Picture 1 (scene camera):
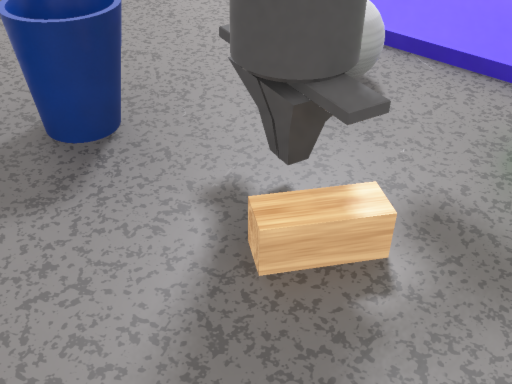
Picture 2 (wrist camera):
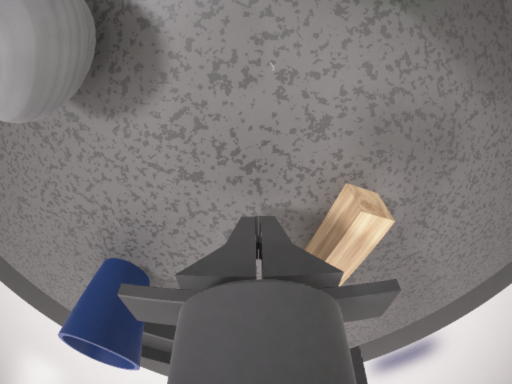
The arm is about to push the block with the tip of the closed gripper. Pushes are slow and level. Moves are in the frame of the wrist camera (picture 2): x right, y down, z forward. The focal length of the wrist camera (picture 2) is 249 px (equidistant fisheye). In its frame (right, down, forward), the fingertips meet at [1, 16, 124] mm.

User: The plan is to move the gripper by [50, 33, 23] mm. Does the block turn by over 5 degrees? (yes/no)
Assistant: yes
